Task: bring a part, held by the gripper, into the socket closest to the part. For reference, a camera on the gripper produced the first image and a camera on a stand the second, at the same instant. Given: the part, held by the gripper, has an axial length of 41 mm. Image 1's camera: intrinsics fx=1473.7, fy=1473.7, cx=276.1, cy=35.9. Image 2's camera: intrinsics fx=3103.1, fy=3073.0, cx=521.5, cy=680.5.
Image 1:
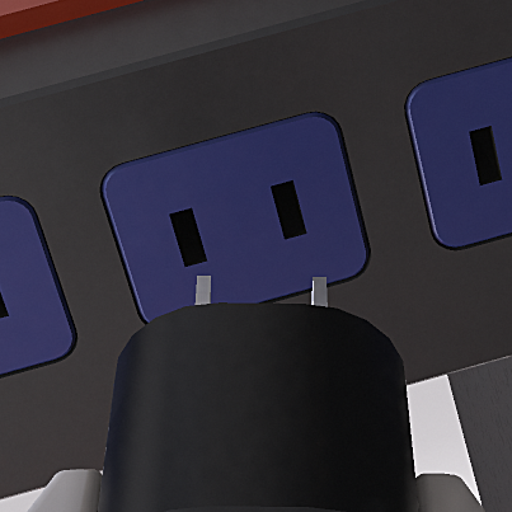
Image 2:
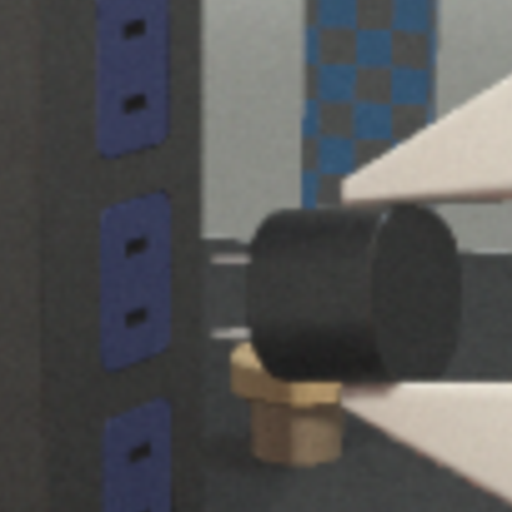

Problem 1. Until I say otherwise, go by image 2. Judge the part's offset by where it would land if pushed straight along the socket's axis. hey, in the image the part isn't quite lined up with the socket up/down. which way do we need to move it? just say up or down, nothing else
up

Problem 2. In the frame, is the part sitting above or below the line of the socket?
Below

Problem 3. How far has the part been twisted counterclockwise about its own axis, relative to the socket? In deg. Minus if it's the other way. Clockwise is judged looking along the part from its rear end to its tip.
-13

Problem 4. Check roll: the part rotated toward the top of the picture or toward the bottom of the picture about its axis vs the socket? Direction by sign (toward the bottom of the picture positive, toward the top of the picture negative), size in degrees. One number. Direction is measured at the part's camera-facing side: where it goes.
-13

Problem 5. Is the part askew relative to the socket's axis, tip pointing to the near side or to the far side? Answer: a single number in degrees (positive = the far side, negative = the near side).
11

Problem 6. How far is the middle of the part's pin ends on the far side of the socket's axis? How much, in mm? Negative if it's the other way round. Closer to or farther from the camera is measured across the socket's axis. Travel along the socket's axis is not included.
0.2
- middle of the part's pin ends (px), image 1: (261, 295)
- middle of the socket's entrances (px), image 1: (238, 223)
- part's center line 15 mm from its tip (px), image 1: (260, 394)
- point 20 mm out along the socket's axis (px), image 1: (258, 310)
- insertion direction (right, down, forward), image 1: [-0.13, -0.35, 0.93]
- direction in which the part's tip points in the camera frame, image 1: [0.00, -0.52, 0.85]
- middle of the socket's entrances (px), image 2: (136, 282)
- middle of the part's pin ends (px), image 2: (223, 298)
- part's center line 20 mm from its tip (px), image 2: (314, 296)
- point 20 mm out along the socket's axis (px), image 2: (237, 296)
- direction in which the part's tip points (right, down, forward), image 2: [-0.83, -0.05, 0.55]
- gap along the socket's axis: 17.3 mm
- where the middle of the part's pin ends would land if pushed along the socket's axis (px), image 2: (136, 285)
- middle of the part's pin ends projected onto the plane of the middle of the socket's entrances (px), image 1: (243, 222)

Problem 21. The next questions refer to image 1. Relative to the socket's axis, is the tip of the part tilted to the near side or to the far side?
near side

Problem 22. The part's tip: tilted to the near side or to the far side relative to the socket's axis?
near side

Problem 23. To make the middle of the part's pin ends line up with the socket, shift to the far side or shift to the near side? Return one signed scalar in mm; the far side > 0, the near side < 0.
0.0

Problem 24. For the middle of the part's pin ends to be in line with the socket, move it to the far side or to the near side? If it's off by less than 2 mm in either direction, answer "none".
none
